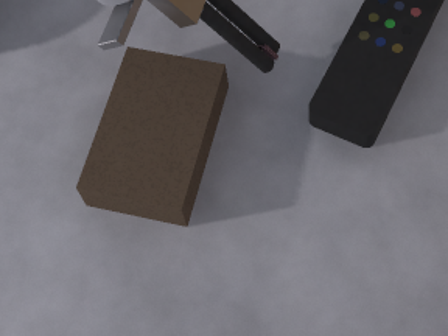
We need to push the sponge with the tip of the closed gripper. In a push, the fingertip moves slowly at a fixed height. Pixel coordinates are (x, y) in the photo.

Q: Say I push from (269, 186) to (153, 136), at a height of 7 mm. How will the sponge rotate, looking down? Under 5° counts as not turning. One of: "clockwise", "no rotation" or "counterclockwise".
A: no rotation

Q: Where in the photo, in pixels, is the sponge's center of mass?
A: (156, 134)

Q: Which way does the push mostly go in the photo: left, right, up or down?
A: left
